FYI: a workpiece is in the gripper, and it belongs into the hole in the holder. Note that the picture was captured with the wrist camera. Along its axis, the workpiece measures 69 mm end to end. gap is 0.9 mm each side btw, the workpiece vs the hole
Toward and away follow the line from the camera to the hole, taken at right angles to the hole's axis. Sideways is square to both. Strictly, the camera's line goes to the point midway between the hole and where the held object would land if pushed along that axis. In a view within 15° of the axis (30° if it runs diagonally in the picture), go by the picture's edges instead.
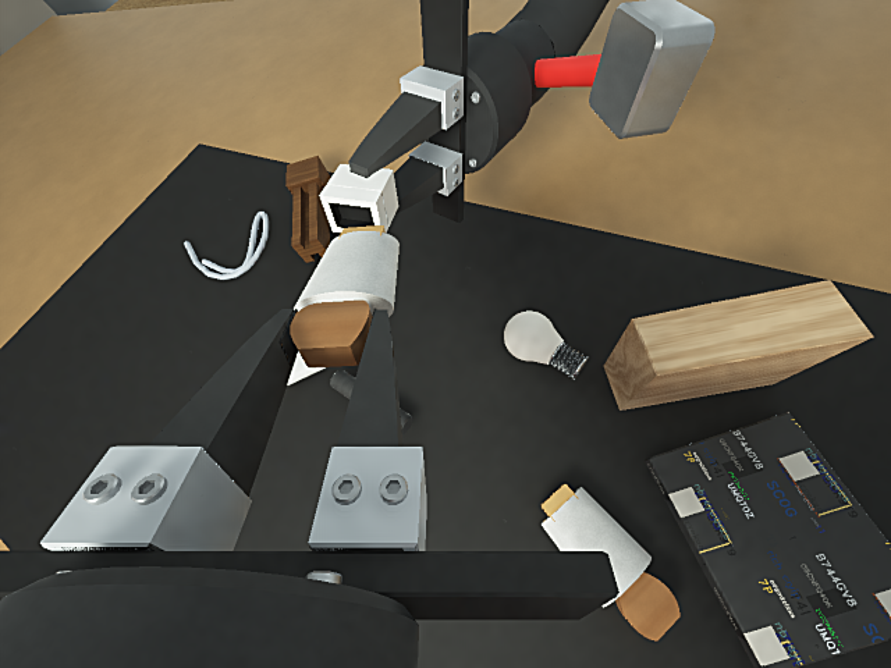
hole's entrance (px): (352, 217)
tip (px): (366, 238)
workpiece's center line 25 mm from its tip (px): (356, 271)
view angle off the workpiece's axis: 30.9°
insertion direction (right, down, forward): [0.22, -0.82, 0.53]
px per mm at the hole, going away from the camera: 1.6
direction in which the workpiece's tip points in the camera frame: [0.00, -0.69, 0.72]
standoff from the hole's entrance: 7.3 mm
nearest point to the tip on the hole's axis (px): (346, 229)
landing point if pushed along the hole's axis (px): (372, 227)
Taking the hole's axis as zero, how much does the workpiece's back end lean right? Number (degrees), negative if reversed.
3.6
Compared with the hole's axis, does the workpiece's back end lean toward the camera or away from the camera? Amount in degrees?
18.2° toward
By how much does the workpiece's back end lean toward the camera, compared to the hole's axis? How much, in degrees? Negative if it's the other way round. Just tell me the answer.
18.2
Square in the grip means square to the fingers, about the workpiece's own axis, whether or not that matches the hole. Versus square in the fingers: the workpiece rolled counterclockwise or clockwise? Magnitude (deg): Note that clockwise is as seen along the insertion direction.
4.8° counterclockwise
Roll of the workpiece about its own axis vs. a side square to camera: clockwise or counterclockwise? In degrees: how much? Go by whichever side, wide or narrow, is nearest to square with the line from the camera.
28.8° counterclockwise
